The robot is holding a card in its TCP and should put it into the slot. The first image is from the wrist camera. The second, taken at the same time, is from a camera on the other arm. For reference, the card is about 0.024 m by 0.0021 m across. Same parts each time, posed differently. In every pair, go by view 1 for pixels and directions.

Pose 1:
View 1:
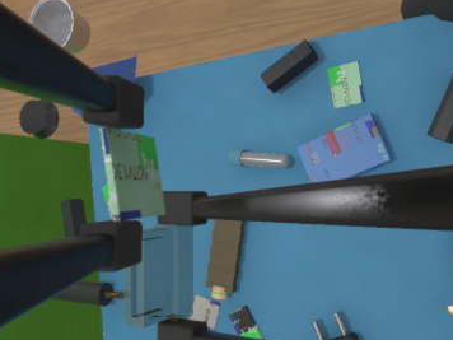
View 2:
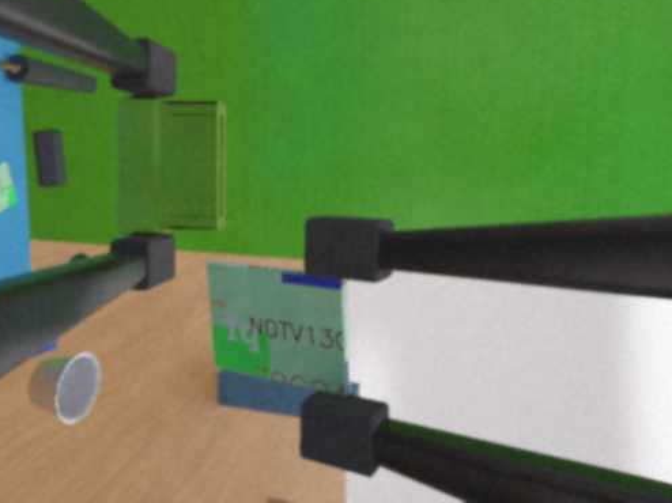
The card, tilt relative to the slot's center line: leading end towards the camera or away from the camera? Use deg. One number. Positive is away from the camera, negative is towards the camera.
22
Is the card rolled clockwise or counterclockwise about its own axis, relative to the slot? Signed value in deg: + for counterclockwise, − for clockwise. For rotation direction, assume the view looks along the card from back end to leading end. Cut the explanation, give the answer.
10
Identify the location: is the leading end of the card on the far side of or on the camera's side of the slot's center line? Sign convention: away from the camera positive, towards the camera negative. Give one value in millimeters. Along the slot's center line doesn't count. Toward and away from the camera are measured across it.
-15.4
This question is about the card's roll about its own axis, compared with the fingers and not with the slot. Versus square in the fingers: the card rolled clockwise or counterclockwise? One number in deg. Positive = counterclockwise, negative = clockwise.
10
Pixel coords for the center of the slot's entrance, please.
[133, 279]
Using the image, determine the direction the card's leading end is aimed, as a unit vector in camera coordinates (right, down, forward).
[0.19, 0.01, 0.98]

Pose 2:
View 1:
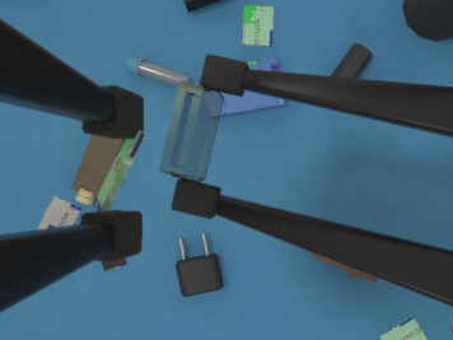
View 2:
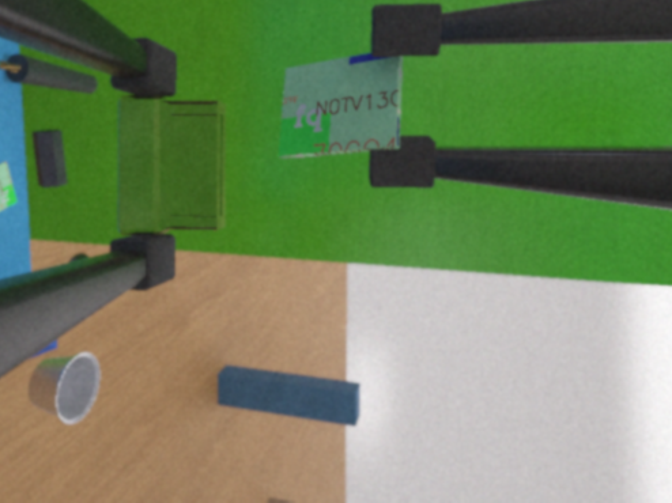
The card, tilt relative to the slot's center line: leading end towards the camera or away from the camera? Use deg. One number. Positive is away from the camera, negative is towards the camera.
26
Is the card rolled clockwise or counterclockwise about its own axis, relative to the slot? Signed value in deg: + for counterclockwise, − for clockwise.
-14
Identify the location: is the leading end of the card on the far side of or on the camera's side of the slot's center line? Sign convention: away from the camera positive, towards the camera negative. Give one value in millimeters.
13.3
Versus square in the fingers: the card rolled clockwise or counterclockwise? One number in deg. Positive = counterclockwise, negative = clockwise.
-25
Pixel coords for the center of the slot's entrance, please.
[181, 129]
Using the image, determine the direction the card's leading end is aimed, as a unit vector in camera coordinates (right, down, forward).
[-0.26, -0.15, 0.95]

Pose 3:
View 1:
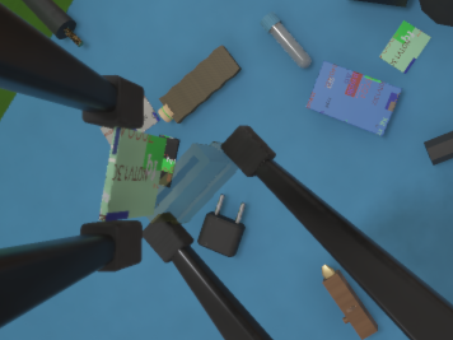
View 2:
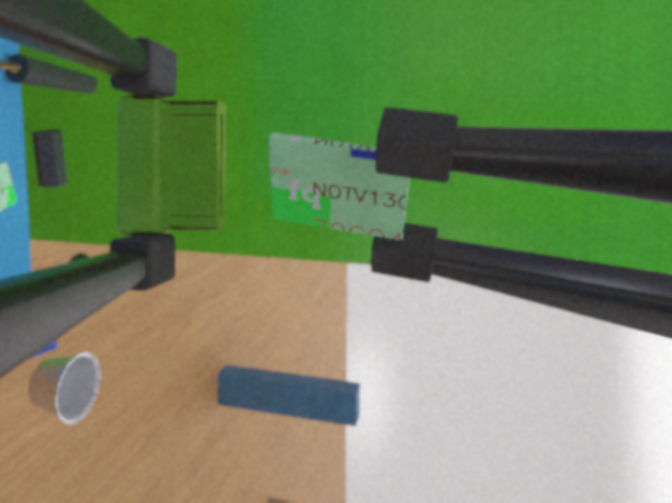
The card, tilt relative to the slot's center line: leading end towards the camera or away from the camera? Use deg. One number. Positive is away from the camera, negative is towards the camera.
11
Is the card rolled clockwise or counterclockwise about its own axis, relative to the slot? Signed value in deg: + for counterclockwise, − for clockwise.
36
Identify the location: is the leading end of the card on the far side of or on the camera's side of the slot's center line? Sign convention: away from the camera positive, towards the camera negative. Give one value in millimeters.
-1.7
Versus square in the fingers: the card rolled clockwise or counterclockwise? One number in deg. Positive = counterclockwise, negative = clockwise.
-10
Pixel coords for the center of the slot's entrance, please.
[172, 183]
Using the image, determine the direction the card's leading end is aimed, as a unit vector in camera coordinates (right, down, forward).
[0.19, 0.01, 0.98]

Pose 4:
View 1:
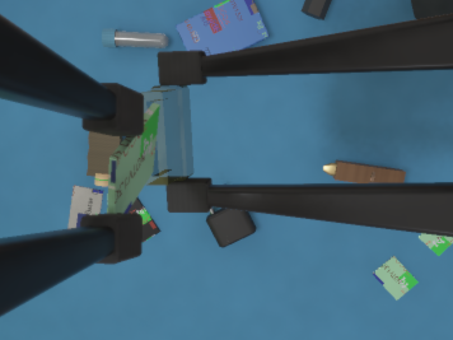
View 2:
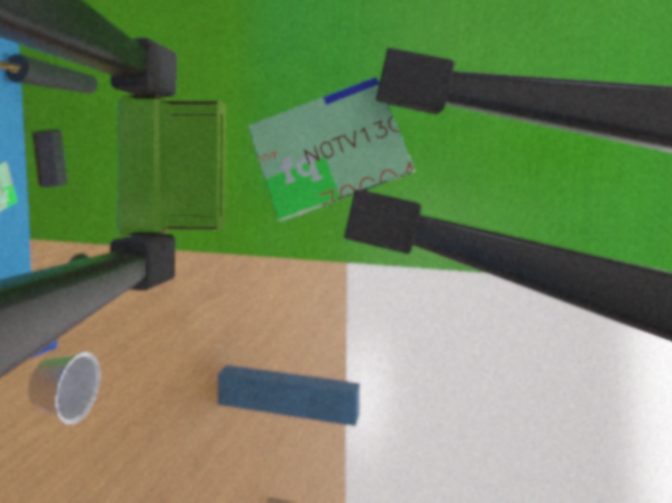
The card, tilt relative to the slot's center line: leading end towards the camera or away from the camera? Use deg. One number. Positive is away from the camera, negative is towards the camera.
-7
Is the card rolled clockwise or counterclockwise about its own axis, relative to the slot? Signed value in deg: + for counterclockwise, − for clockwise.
-17
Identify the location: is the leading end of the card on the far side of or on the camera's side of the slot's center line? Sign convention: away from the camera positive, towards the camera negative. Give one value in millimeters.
-5.0
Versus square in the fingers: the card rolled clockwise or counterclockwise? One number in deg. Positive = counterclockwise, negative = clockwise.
-17
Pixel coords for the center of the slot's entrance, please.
[152, 139]
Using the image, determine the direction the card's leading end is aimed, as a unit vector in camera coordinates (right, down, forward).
[0.18, -0.54, 0.82]

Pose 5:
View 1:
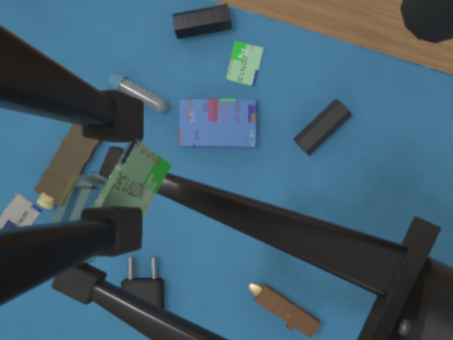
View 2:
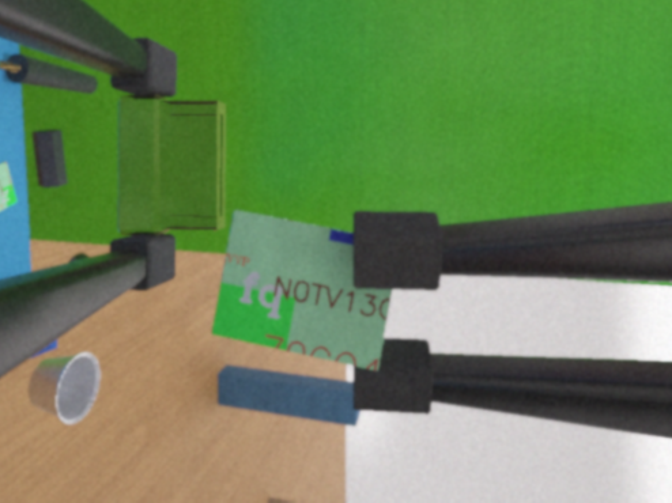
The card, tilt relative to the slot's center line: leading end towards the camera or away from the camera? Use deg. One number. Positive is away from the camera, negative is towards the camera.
5
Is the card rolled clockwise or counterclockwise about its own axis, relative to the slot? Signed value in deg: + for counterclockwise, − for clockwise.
-3
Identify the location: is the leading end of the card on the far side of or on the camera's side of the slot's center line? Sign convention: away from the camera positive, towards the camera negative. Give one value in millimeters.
-33.9
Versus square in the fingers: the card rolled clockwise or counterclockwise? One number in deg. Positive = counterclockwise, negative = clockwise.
-27
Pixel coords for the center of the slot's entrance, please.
[64, 220]
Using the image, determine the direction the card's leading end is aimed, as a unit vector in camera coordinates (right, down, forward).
[0.12, 0.17, 0.98]

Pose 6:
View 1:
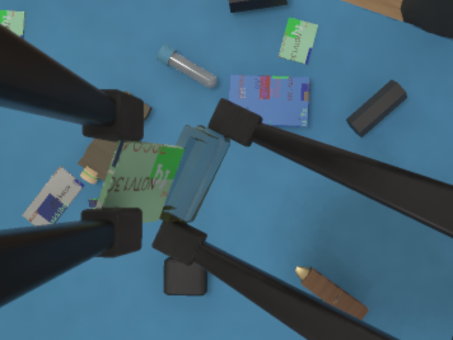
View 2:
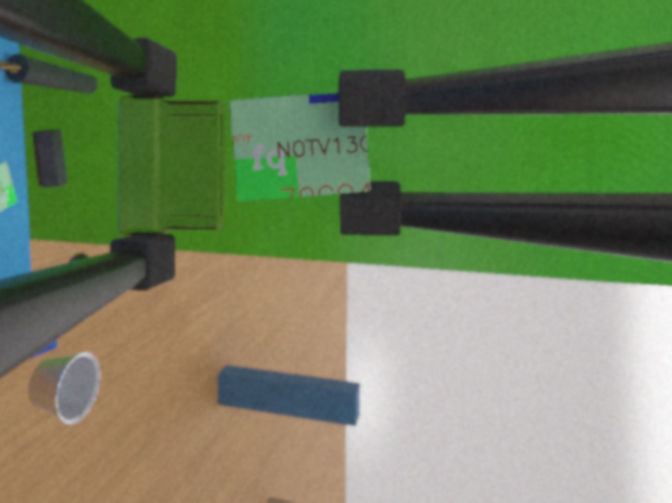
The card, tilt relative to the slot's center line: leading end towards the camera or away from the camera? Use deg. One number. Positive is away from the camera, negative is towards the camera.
-9
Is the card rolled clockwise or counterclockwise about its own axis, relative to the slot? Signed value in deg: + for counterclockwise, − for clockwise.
3
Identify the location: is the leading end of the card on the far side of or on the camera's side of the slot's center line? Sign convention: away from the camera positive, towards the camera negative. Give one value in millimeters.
1.1
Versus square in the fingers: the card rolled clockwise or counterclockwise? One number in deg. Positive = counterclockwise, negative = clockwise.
-22
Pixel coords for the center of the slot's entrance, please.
[176, 173]
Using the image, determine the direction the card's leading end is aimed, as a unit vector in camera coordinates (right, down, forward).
[0.35, 0.00, 0.94]
